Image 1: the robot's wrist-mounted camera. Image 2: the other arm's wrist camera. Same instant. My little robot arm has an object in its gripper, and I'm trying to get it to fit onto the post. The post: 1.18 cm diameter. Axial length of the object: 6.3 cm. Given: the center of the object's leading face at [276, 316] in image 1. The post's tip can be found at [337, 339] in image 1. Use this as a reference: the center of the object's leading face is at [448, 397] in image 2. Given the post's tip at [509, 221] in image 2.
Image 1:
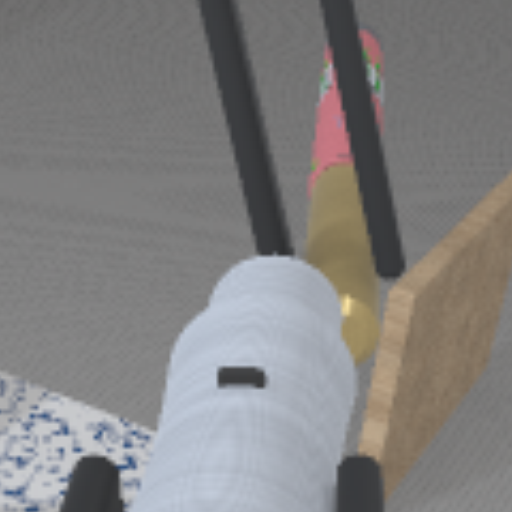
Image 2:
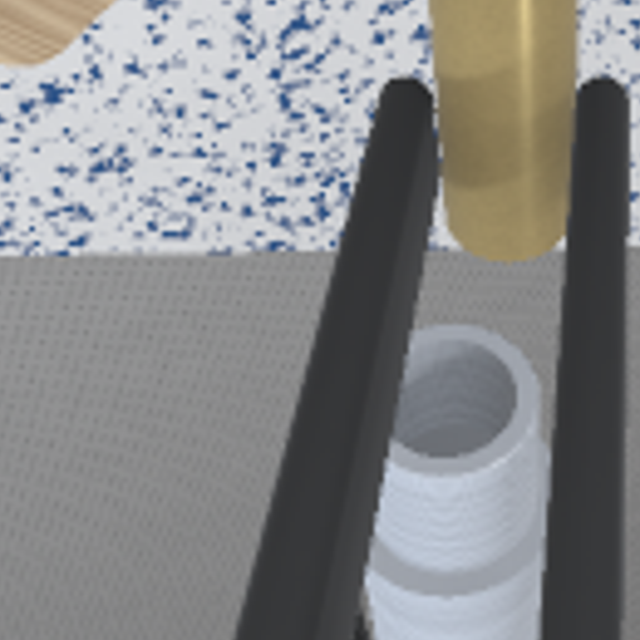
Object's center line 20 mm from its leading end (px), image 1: [260, 392]
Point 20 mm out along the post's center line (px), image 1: [332, 416]
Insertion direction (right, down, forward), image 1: [0.01, -0.54, 0.84]
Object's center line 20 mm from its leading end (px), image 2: [454, 507]
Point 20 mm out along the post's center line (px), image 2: [512, 341]
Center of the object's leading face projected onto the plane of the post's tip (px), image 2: [442, 323]
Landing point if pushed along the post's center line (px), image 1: [282, 274]
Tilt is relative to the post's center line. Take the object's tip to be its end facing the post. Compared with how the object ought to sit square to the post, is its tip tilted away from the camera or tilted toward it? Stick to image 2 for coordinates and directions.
Away from the camera
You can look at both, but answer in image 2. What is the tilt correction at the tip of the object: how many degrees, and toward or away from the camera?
2° toward the camera
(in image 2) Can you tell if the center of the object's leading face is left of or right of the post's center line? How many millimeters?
Left, 6.5 mm
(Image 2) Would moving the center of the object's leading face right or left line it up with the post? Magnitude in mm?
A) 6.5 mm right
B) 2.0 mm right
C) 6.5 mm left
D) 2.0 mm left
A
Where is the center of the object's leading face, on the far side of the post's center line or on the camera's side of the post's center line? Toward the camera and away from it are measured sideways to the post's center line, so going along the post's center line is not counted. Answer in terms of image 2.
Camera's side
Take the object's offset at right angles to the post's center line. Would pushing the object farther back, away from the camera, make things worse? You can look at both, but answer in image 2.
No
